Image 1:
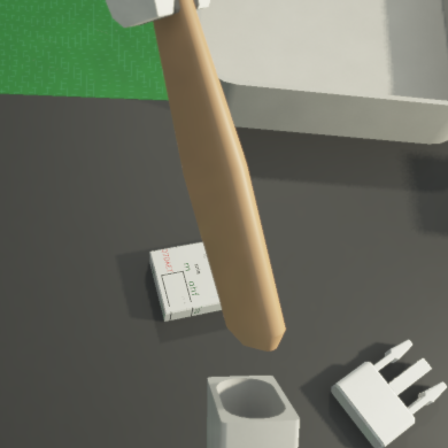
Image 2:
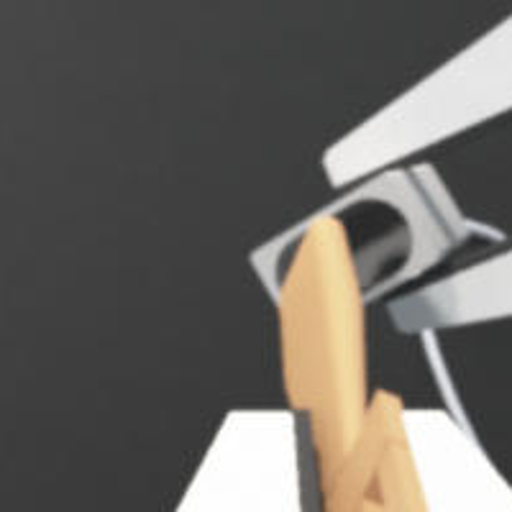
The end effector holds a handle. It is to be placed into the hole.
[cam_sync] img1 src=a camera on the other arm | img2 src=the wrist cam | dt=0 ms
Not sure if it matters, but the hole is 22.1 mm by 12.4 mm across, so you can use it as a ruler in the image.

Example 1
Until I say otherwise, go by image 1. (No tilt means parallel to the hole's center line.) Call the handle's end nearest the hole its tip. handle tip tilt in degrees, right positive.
15
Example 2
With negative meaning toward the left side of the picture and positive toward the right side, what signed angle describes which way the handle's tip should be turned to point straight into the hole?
-15°
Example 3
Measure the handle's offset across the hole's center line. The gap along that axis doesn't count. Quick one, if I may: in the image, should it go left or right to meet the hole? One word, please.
left
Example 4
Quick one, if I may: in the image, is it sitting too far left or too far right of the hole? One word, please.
right
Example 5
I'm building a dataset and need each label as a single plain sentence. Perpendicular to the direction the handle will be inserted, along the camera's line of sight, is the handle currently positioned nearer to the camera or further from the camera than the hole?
It is positioned further from the camera.
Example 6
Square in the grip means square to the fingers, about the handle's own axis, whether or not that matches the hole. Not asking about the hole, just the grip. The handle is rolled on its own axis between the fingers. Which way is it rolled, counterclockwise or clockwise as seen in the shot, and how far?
Clockwise, 23°
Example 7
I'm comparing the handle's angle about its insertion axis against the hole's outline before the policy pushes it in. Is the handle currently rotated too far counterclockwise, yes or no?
Yes.
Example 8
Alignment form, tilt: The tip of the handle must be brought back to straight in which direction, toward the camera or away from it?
The tip must be brought back 11° toward the camera.
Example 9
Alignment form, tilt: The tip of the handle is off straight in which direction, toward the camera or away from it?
The tip is off straight by 11° away from the camera.
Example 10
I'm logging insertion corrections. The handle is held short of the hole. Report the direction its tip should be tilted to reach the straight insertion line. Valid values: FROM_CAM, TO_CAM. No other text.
TO_CAM
